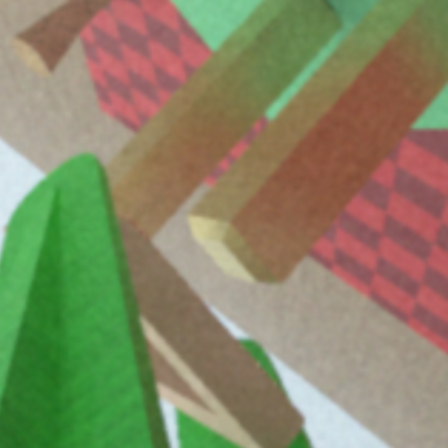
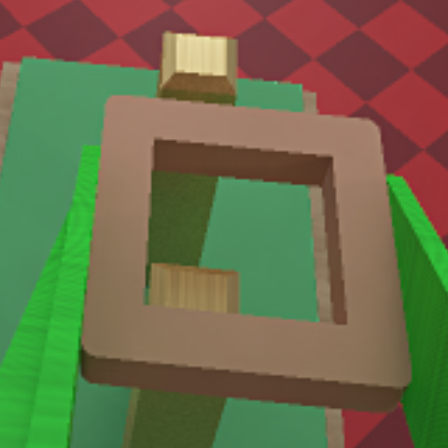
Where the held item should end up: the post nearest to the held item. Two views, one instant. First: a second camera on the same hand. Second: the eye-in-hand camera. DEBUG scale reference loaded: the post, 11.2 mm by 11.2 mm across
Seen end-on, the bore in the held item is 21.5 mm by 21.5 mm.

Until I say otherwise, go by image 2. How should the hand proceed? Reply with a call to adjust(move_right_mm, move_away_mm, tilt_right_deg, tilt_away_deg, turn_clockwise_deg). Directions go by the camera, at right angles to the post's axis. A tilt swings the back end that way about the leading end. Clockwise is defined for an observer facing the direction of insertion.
adjust(-3.3, -1.0, 0, 0, 0)
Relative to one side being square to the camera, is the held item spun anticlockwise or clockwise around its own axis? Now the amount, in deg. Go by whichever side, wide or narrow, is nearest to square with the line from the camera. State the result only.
anticlockwise, 14°
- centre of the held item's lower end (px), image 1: [156, 297]
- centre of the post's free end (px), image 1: [224, 258]
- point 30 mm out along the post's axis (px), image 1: [73, 433]
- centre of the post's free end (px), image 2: [196, 300]
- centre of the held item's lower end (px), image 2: [236, 255]
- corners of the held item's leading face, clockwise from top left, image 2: [103, 125], [366, 151], [398, 416], [77, 383]
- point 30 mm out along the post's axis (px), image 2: [229, 156]
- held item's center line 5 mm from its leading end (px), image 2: [242, 232]
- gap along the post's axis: 10.5 mm
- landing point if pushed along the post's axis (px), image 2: [224, 300]
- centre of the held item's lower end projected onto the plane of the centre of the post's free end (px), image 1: [207, 239]
